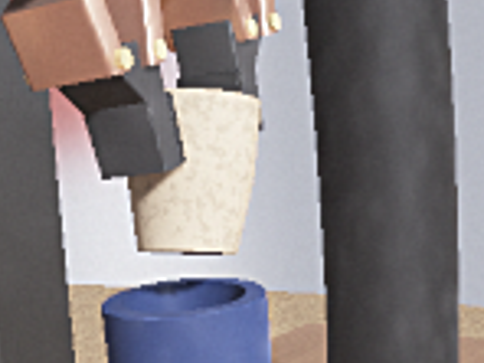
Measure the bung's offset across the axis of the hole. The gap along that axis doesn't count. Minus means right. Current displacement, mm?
-2 mm
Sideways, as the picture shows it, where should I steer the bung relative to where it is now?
Further left
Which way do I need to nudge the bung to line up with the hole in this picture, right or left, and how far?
Left, 2 mm
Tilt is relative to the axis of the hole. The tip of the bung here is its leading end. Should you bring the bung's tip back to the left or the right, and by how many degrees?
The right, 8°
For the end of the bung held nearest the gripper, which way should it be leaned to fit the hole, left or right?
left
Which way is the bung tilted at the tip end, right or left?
Left
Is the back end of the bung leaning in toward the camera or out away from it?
away
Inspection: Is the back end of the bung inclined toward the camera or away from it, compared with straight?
The back end is inclined 14° away from the camera.
